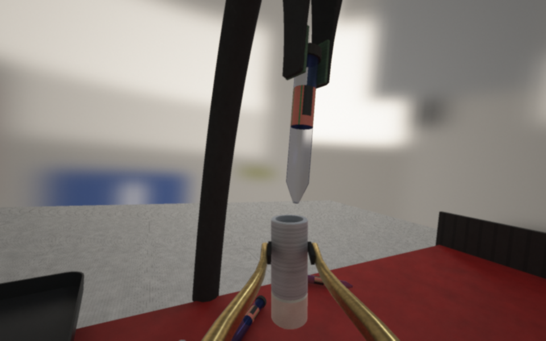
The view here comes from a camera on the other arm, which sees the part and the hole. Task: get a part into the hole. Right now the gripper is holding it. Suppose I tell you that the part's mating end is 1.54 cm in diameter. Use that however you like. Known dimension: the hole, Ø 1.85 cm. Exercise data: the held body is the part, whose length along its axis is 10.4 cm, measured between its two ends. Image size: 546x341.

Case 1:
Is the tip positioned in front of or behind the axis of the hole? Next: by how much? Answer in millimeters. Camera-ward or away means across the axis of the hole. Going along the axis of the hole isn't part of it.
Unclear from this view: probably between 4.0 mm in front and 7.0 mm behind. I'd look again from closer, or from another side.
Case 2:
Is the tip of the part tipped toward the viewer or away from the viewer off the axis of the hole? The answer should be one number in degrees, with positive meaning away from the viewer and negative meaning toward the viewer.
-4
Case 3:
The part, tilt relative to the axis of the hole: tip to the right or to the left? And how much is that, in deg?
Left, 4 degrees
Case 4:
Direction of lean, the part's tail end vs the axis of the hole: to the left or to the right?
Right
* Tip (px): (295, 203)
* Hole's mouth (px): (289, 218)
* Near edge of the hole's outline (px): (289, 222)
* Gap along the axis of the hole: 9.7 mm
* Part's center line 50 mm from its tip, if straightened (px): (295, 128)
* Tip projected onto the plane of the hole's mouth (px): (295, 217)
